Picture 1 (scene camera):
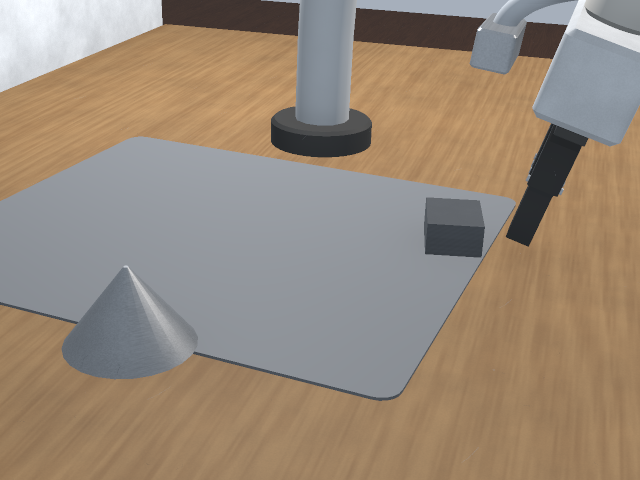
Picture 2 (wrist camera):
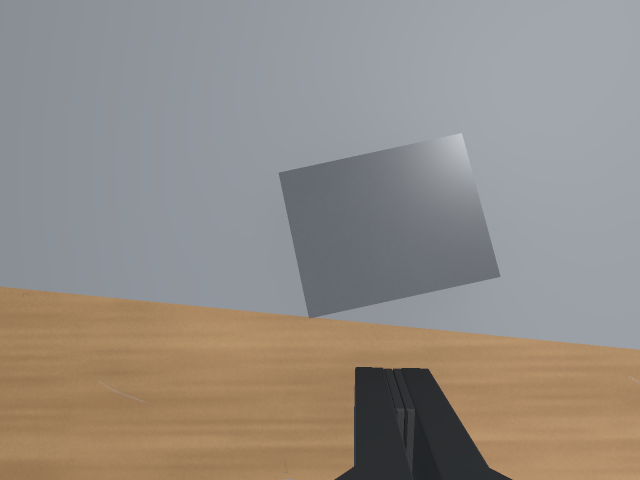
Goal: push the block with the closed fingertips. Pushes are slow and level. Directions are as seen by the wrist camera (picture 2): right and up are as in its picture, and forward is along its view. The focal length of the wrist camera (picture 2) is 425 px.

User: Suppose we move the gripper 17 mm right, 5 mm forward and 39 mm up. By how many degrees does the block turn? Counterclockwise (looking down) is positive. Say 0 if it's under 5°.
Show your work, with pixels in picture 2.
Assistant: The push goes from (391, 397) to (451, 247).
In picture 2, it goes mostly up.
The center of mass is at (381, 230).
The push's line passes right of the center of mass.
Pushing up, right of the center of mass, turns it counterclockwise.
Answer: 32

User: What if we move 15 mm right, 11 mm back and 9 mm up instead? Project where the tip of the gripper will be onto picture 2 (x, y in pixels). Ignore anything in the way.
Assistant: (462, 375)

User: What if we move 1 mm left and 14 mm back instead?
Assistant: (396, 419)
